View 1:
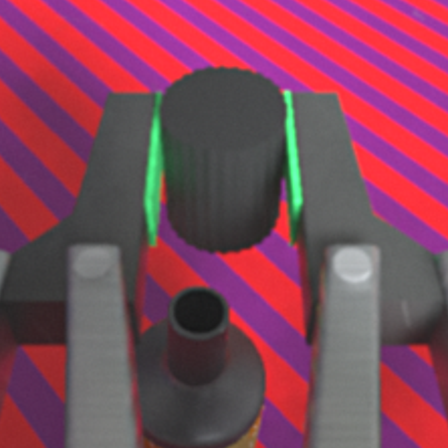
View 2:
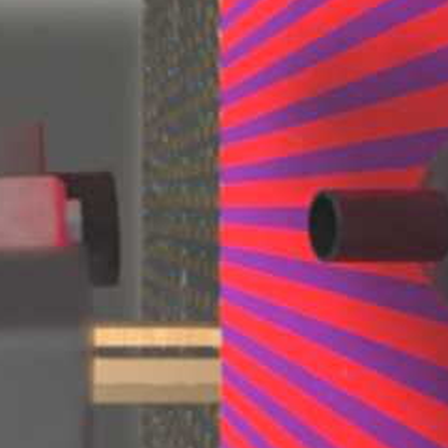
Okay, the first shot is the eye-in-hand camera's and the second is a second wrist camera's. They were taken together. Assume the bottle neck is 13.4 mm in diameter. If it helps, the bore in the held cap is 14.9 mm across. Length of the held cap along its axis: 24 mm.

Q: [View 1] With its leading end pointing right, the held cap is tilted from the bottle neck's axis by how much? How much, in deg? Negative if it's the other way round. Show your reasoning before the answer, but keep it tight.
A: Leading end at (223, 208)
20 mm back along its center line: (223, 124)
If it were straight, that would be at (231, 124)
The difference has a component of 7.9 px left
At about 6.4 px/mm, that's 7.9 / 6.4 = 1.2 mm
Its rear end leans asin(1.2 / 20) = 3° that way, so its leading end points right
Answer: +3
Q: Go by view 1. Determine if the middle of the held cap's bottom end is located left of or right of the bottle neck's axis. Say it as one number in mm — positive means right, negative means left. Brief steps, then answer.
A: Leading end at (223, 208), bottle neck at (199, 311)
Gap along the axis ≈ 37.8 mm
Pushed straight on, it lands at (211, 327)
Its miss has a component of 14.2 px right
Scale that way ≈ 4.76 px/mm
Offset = 14.2 / 4.76 = 3.0 mm
Answer: +3.0
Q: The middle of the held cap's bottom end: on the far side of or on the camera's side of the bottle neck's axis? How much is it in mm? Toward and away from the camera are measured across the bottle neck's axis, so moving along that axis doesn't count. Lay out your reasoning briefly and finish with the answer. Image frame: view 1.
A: View 1: leading end at (223, 208), bottle neck at (199, 311)
View 2: leading end at (113, 228), bottle neck at (322, 225)
Let g be the gap along the axis, d the offset away from view 1's camera, and s the offset to the right in view 1
s ≈ 3.0 mm
In view 1 it looks 17.5 mm out along the axis: 0.54 g + 0.84 d - 0.01 s = 17.5
In view 2 it looks 32.6 mm out along the axis: 0.91 g + 0.28 d - 0.3 s = 32.6
Solving: g = 37.9 mm, d = -3.5 mm
Answer: 3.5 mm to the camera's side
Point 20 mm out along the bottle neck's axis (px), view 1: (203, 253)
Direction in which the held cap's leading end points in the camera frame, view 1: [0.00, 0.75, 0.66]
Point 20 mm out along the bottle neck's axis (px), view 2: (210, 225)
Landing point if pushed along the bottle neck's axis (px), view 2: (334, 229)
